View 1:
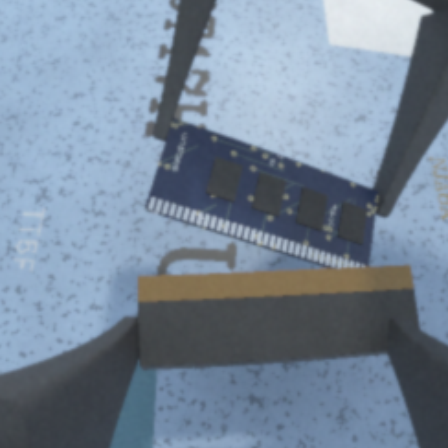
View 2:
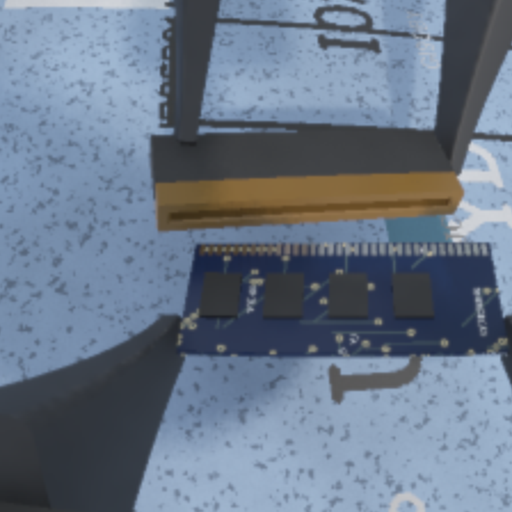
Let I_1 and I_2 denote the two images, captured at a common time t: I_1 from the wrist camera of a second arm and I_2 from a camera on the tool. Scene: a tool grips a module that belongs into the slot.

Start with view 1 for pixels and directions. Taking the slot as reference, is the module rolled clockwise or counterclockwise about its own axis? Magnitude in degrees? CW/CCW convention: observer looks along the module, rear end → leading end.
counterclockwise, 12°
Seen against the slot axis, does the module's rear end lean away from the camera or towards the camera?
away
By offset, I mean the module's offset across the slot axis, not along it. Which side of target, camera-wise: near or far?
Far.
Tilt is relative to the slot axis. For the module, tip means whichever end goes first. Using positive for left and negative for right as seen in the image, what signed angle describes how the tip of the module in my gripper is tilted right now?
16°
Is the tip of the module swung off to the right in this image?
No.
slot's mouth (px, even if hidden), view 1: x=277, y=275
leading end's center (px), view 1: x=260, y=246
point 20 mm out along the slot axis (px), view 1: x=271, y=208
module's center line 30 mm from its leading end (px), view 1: x=279, y=157
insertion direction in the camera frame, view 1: [0.08, 0.95, -0.31]
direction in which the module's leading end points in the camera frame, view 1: [-0.19, 0.92, -0.33]
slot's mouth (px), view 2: x=319, y=209
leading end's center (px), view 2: x=342, y=244
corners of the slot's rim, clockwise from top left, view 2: x=172, y=214, x=451, y=199, x=447, y=207, x=171, y=222
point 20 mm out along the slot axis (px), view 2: x=341, y=275
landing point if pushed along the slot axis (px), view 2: x=332, y=215
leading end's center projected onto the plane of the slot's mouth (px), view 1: x=263, y=277
